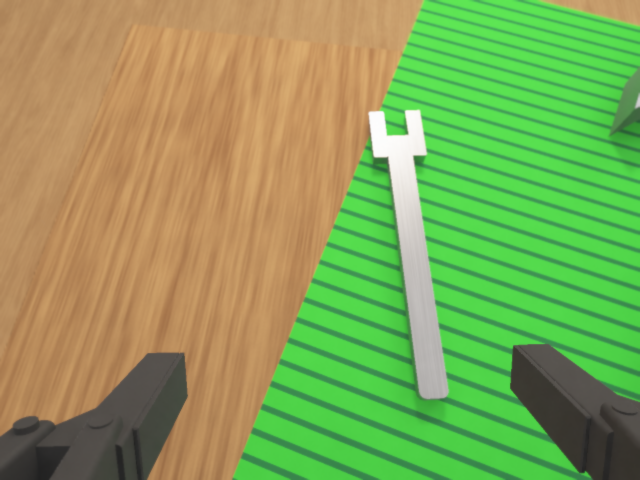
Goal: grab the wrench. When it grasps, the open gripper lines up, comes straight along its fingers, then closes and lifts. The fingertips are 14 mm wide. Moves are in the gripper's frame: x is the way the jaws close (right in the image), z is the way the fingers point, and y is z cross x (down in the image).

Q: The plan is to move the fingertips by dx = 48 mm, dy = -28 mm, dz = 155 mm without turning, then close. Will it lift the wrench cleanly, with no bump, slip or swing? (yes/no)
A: yes
